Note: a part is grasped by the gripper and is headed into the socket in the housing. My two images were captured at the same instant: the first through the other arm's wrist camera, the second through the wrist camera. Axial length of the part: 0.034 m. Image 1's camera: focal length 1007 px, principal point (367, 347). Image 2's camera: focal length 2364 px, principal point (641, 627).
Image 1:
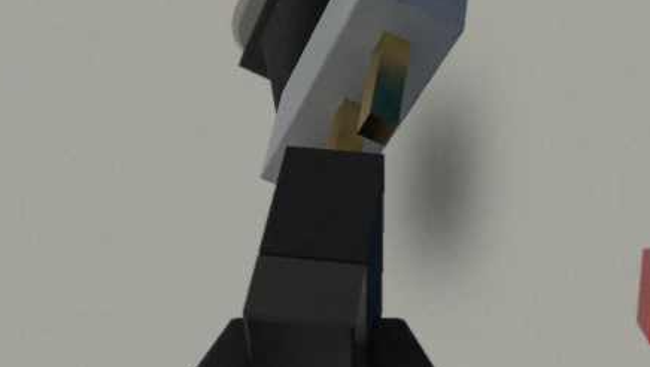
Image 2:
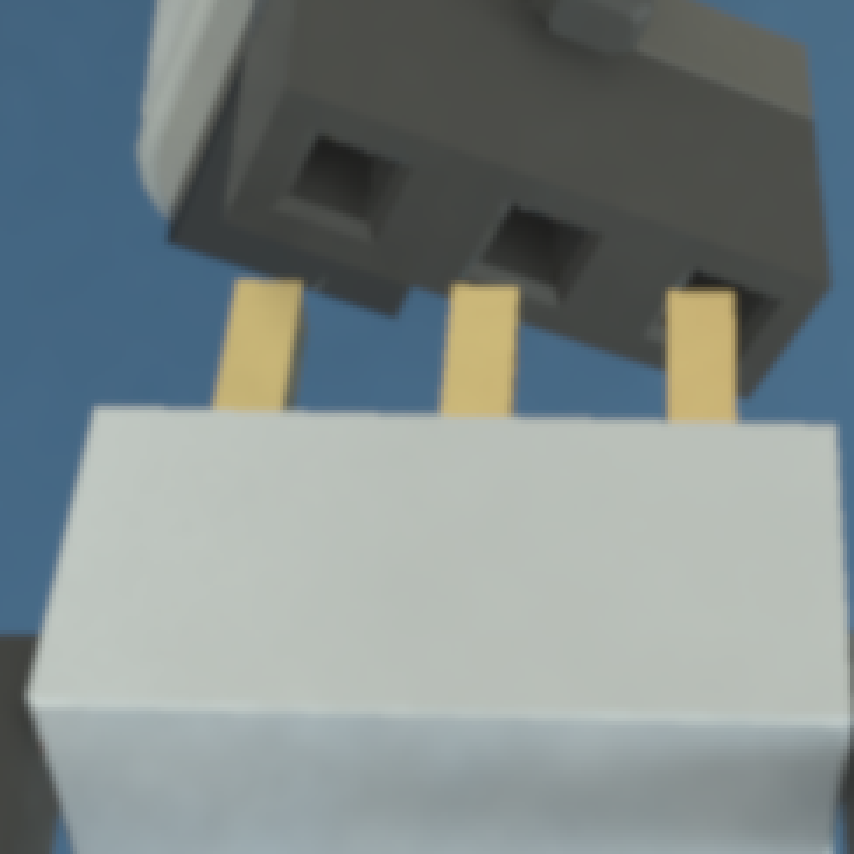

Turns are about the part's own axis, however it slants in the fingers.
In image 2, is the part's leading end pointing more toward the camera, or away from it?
Away
